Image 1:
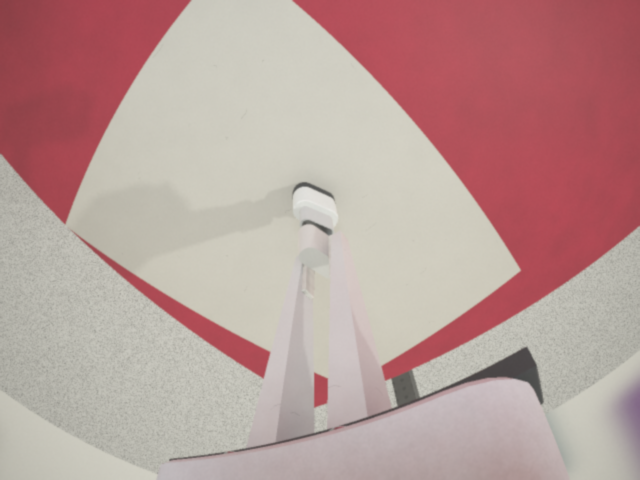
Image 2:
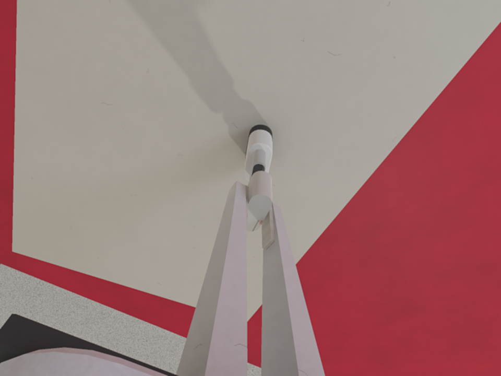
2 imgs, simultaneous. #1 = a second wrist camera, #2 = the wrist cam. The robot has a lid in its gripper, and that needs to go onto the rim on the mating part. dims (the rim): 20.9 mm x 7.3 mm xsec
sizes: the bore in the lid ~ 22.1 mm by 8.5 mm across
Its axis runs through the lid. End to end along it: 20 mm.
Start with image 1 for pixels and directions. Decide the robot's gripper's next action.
Roll the lid 12.5° counterclockwise, as seen from its rear end. Then push it straight on.
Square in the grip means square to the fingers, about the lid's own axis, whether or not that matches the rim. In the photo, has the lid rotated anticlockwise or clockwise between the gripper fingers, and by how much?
It has rotated 14.1° anticlockwise between the fingers.
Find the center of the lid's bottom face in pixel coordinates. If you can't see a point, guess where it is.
[318, 239]
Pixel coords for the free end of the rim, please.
[317, 228]
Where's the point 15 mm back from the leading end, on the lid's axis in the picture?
[320, 257]
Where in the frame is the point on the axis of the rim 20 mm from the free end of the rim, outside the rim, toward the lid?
[319, 250]
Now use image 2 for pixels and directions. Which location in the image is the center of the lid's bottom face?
[256, 188]
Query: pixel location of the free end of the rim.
[257, 177]
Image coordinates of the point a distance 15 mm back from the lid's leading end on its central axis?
[255, 206]
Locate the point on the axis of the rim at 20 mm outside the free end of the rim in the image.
[255, 199]
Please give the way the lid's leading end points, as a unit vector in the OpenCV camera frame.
[0.04, -0.59, 0.81]
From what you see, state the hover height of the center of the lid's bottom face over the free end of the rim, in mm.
10.5
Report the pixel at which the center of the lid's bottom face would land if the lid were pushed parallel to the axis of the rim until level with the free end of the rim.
[257, 177]
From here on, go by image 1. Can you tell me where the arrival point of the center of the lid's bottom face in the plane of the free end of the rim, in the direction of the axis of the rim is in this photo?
[317, 228]
